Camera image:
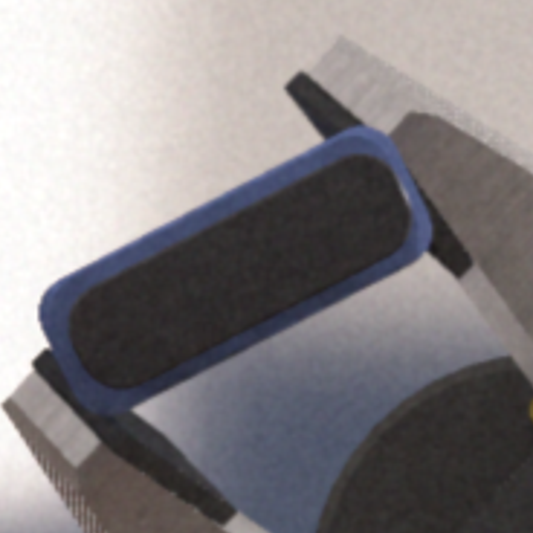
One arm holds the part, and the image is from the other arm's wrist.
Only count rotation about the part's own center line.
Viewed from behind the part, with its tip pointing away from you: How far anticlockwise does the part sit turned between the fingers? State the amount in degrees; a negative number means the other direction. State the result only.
20
